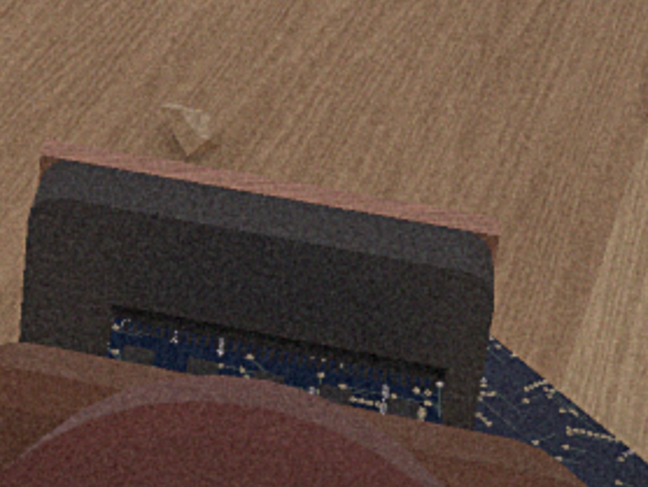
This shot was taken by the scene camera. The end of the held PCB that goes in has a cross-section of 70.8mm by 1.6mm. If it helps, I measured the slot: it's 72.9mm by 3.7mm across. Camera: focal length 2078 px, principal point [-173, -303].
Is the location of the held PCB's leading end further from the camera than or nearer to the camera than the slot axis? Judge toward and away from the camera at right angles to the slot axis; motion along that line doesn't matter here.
Nearer

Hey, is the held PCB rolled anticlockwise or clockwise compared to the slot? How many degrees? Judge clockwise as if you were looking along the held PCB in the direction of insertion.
0°
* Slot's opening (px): [276, 344]
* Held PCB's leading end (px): [275, 351]
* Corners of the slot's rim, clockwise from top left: [113, 305], [447, 370], [445, 384], [111, 319]
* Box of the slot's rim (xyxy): [111, 305, 447, 384]
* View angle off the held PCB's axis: 37°
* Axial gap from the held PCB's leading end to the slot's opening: 4.0 mm
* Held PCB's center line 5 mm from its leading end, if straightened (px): [273, 366]
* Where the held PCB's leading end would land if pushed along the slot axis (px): [276, 340]
